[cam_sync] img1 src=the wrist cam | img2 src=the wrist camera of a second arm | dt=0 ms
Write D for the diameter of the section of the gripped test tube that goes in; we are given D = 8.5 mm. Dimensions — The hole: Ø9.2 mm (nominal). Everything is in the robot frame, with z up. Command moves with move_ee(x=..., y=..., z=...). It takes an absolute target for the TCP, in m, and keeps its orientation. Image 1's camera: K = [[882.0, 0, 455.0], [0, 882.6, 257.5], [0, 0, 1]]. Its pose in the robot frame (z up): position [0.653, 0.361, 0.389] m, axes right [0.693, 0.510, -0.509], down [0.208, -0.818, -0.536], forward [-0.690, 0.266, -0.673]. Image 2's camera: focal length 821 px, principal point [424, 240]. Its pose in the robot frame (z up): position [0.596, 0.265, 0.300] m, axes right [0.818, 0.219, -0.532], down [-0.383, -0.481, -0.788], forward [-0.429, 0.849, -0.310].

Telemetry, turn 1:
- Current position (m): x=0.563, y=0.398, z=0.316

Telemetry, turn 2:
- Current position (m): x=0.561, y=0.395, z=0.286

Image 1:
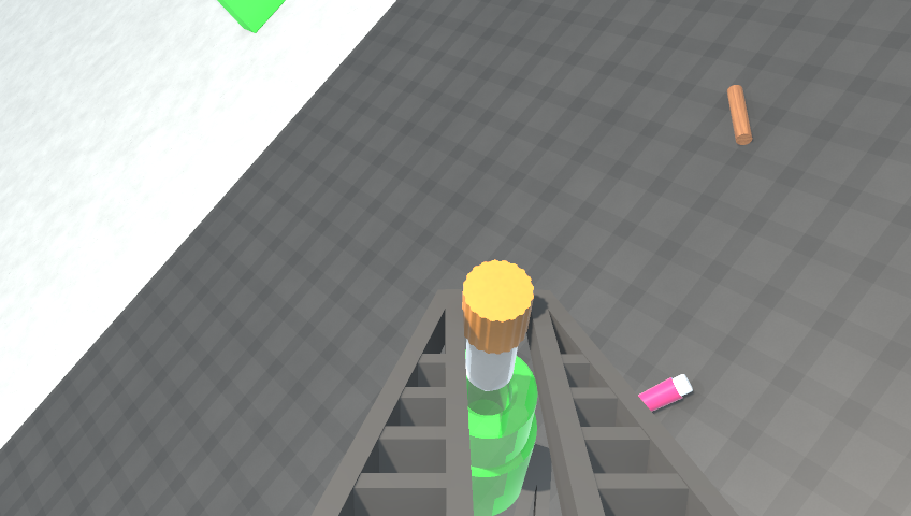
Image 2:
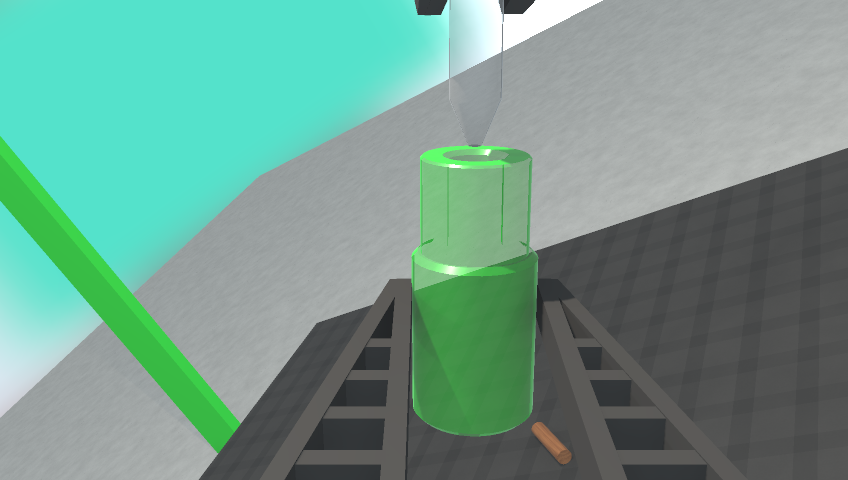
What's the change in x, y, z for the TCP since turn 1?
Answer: x=-0.002, y=-0.003, z=-0.030

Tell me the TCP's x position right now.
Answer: 0.561

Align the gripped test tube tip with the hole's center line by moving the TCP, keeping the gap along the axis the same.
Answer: move_ee(x=0.561, y=0.395, z=0.286)
